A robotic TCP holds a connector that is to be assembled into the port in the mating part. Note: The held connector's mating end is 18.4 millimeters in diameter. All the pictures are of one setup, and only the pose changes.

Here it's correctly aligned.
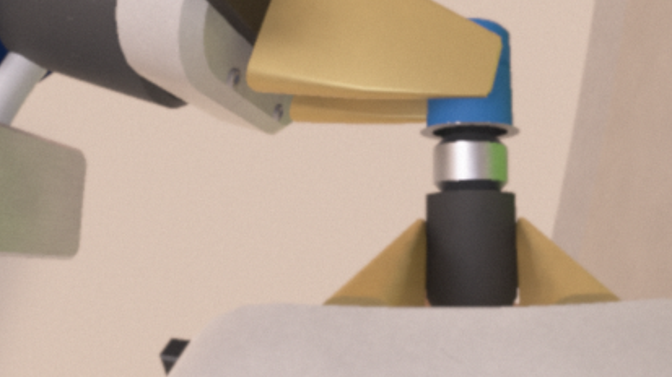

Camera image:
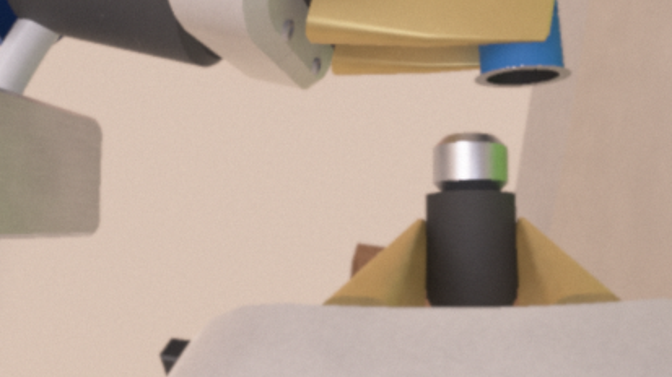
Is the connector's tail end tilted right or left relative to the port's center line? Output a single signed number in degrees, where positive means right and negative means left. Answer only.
-2

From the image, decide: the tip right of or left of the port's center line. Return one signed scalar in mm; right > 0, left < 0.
-14
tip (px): (470,137)
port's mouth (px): (522,77)

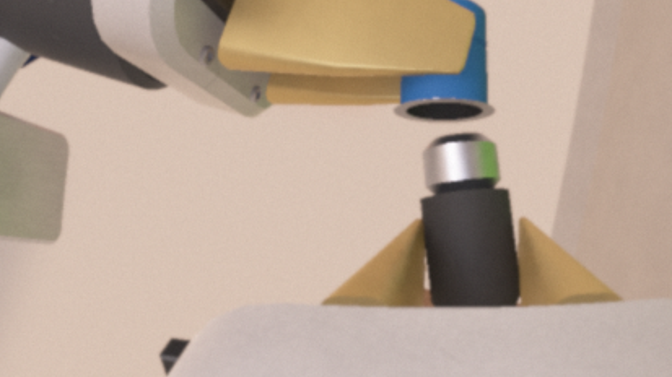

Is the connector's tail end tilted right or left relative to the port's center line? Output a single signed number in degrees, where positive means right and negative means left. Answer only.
6

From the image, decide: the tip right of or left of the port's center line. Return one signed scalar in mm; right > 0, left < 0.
3
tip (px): (458,138)
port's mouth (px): (444,111)

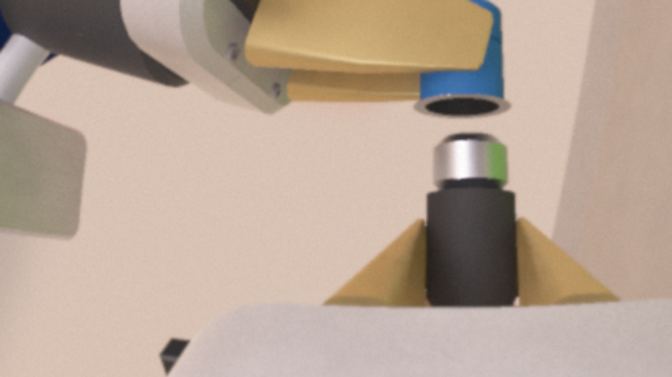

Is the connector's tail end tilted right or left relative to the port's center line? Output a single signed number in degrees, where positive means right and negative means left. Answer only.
0

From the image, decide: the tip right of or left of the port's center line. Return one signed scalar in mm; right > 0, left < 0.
2
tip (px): (470,138)
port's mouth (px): (462,107)

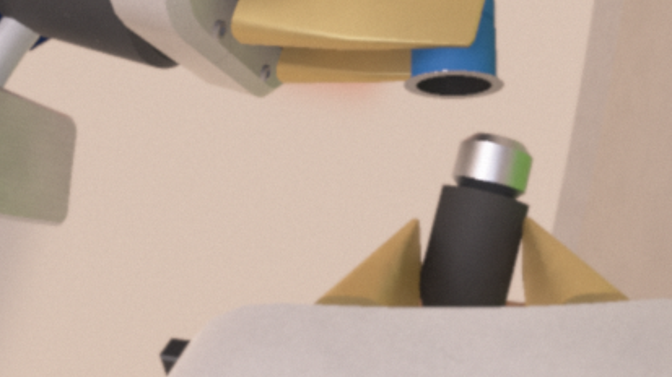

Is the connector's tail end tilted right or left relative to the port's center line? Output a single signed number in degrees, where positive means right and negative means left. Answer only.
-14

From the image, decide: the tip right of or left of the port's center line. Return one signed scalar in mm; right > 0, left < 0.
11
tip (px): (499,140)
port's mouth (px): (454,85)

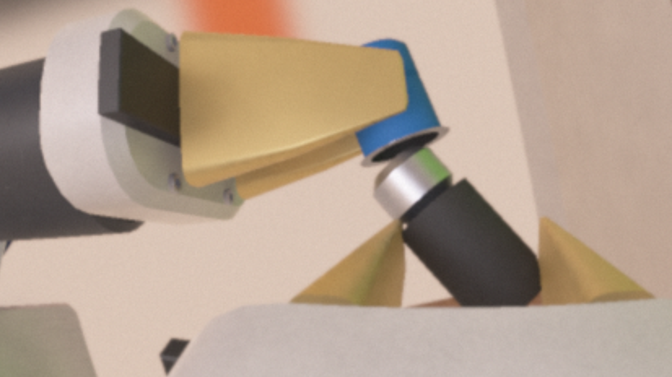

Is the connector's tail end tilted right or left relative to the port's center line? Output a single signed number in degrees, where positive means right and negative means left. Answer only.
19

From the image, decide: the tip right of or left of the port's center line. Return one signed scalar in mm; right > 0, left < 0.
-4
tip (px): (394,164)
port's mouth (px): (405,147)

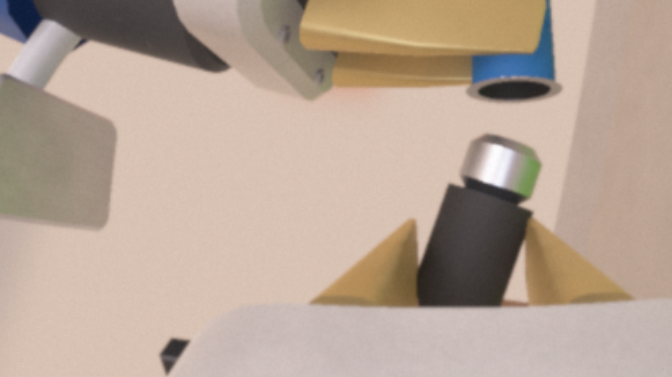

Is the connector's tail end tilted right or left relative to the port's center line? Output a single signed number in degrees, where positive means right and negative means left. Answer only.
-20

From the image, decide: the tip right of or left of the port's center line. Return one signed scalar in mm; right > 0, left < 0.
-2
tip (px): (509,142)
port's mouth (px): (514,90)
